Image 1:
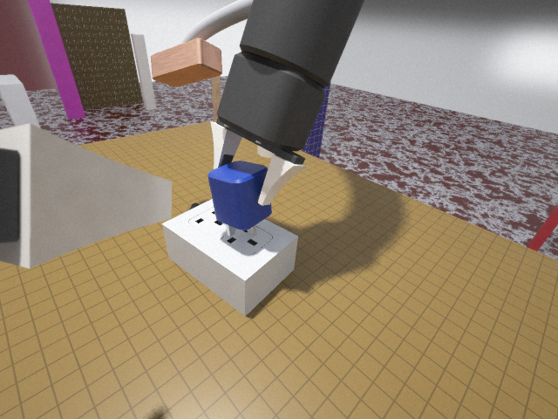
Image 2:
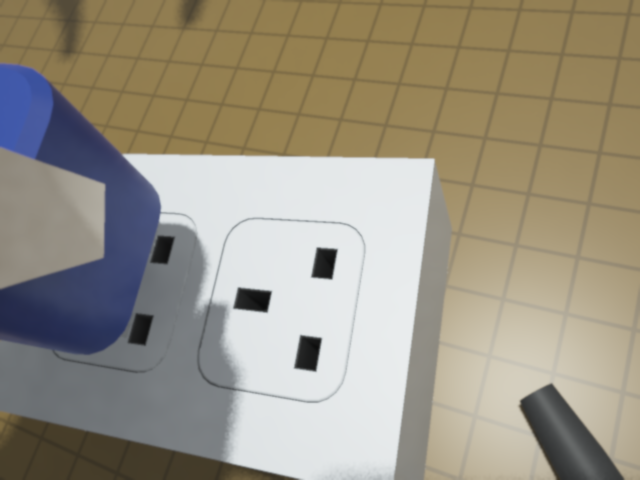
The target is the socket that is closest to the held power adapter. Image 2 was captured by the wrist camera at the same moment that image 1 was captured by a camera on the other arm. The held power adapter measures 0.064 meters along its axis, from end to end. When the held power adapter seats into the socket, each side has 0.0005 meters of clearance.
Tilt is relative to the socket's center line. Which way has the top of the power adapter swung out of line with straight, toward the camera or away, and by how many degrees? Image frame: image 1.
Away from the camera, 6°
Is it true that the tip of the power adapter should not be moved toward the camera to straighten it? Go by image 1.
Yes
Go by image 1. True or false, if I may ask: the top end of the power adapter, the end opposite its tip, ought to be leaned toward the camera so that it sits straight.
True
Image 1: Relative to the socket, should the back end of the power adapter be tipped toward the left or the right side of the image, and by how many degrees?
Toward the right side, 7 degrees
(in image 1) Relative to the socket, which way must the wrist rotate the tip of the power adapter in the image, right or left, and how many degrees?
Left, 7 degrees
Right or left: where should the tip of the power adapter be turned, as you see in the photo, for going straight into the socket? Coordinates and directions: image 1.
left
